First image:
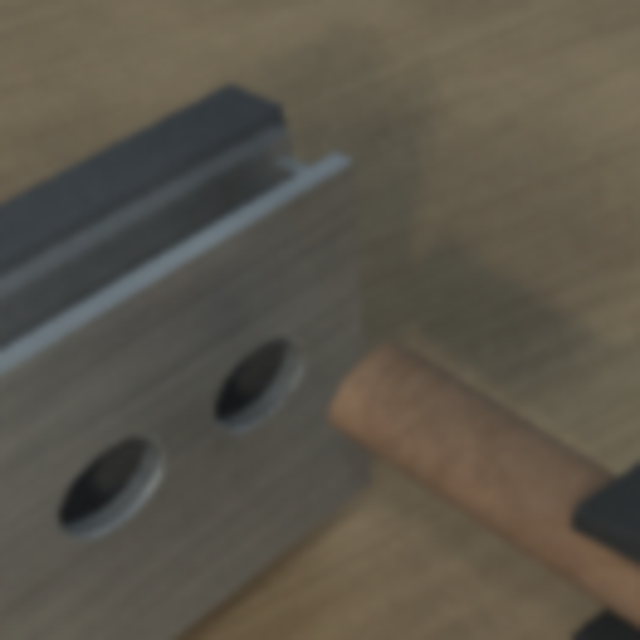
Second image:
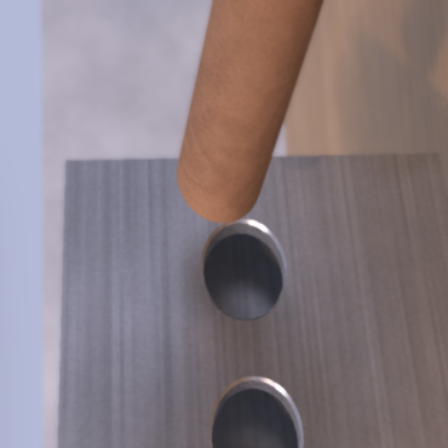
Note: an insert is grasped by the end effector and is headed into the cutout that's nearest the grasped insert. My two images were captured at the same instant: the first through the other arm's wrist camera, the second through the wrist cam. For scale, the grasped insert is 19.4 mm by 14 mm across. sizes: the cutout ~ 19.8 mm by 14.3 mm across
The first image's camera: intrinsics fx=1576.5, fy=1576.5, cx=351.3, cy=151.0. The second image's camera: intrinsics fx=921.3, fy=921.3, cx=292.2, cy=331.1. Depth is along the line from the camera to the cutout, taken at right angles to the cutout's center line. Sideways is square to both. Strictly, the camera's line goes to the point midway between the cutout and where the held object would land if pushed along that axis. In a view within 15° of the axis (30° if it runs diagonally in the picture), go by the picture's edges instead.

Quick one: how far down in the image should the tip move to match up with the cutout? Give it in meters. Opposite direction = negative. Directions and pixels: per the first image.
0.0086

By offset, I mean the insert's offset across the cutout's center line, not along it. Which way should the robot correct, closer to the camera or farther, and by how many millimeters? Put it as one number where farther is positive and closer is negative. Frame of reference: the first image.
-1.7 mm

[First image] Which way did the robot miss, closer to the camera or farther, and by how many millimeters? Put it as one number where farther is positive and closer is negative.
+1.7 mm

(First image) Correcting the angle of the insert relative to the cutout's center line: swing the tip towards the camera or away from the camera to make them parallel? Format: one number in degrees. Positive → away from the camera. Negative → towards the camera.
11

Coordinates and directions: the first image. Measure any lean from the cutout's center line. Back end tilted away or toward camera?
away

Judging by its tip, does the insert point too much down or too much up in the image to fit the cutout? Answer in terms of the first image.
up

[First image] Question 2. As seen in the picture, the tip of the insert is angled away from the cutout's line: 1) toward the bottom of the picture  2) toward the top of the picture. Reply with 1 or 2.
2

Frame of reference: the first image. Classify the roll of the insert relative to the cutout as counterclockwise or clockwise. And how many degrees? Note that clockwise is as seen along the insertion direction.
Clockwise, 5°

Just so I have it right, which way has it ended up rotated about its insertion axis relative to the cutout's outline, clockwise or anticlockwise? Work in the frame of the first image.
Clockwise
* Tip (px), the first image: (366, 383)
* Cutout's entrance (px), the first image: (260, 384)
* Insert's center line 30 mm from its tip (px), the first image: (523, 483)
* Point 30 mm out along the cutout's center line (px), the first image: (397, 466)
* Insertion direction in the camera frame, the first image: [-0.73, -0.33, 0.60]
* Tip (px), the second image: (219, 176)
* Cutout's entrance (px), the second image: (243, 268)
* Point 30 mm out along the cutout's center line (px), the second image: (251, 164)
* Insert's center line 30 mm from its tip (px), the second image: (258, 31)
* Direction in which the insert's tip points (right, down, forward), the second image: [-0.25, 0.53, 0.81]
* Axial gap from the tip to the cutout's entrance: 0.0167 m
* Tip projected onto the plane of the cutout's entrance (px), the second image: (218, 232)
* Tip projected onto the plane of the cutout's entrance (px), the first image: (292, 341)

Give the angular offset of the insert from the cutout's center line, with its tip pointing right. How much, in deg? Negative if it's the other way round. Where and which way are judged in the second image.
-9

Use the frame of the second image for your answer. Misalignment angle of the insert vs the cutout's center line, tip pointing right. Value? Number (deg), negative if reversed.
-9
